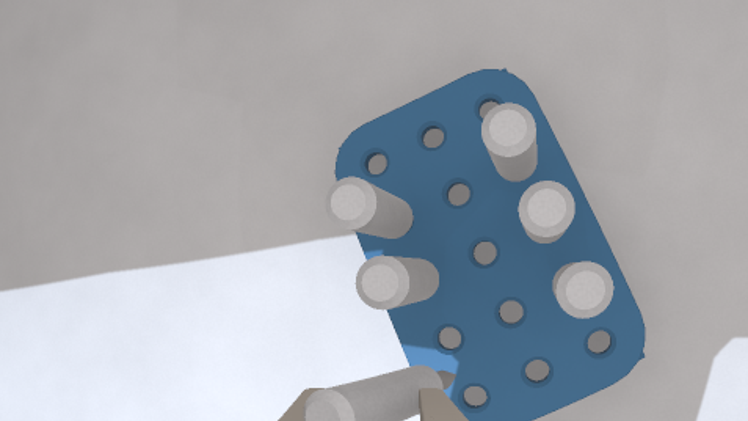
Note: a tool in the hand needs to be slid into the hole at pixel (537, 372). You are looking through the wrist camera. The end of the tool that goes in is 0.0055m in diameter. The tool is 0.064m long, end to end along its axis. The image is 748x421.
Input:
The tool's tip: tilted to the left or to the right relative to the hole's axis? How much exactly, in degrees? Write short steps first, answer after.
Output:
Tip at [454, 375]
50 mm back along its center line: [360, 408]
If it were straight, that would be at [421, 414]
The difference has a component of 62.6 px to the left
At about 4.74 px/mm, that's 62.6 / 4.74 = 13.2 mm
Its rear end leans asin(13.2 / 50) = 15° that way, so its tip points to the right
Answer: Right, 15 degrees
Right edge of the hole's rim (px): [549, 371]

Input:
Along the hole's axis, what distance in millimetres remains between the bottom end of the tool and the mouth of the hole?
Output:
Can't tell exactly when looking along the axis: roughly 0 to 16 mm. A look from the side would help.
